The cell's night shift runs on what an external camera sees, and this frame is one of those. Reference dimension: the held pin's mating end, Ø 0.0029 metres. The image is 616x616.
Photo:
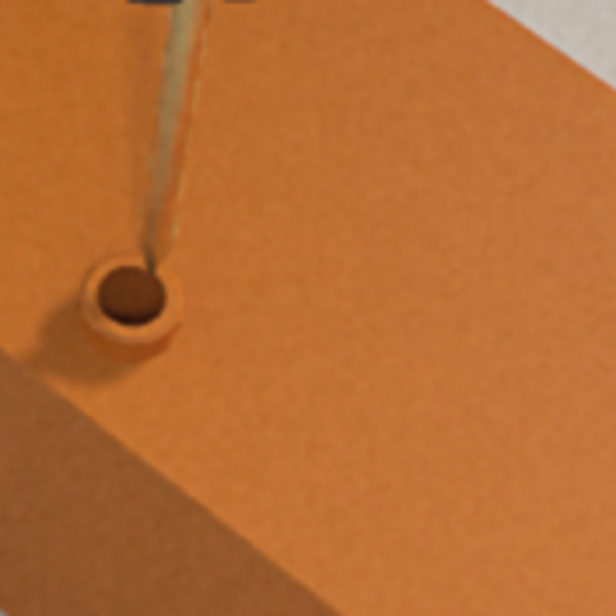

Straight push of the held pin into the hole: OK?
No. Swing the held pin's rear end 3 degrees toward the camera, pivoting on its leading end. Shift the held pin 1 mm left and 2 mm toward the camera. Then guide it straight in.
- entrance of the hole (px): [131, 296]
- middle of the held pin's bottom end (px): [151, 272]
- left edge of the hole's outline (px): [96, 290]
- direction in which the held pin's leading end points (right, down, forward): [-0.10, 0.53, 0.84]
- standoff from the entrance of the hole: 1 mm
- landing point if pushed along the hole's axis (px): [150, 279]
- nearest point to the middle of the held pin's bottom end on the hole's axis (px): [132, 289]
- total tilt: 3 degrees
